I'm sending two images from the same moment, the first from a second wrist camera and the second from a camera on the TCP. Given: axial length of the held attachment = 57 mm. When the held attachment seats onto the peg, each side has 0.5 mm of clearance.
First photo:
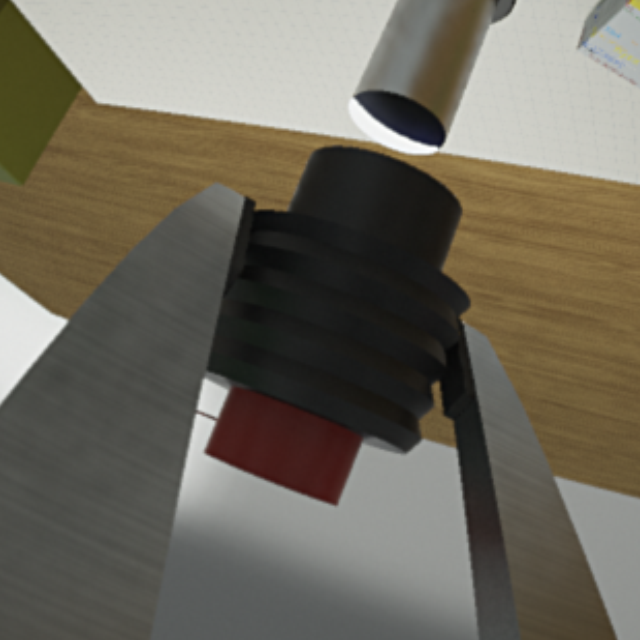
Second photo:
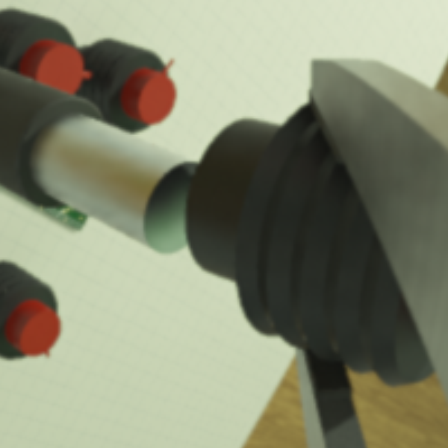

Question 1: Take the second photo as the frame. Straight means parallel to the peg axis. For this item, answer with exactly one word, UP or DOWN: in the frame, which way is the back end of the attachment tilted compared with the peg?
UP
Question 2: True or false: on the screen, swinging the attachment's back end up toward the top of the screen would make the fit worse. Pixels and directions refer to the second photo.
True
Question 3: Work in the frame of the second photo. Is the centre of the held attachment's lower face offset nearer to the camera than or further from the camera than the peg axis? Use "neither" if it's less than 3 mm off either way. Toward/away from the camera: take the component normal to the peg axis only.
neither
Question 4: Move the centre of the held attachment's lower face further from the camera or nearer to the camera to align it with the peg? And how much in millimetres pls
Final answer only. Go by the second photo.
Nearer, 1.3 mm
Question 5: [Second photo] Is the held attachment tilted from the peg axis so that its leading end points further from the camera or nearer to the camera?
Nearer
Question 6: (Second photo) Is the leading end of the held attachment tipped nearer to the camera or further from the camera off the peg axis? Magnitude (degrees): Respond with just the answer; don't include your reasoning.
Nearer, 2°
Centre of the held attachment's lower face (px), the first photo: (385, 185)
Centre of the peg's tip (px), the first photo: (397, 122)
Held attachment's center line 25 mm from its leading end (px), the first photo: (337, 309)
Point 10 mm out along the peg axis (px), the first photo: (378, 167)
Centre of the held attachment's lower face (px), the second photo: (234, 196)
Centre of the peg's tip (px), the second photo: (179, 208)
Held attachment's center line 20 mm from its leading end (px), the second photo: (325, 224)
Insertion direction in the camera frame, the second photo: [-0.62, -0.38, 0.69]
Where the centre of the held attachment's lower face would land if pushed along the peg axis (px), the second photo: (197, 180)
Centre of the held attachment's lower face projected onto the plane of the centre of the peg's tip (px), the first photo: (403, 142)
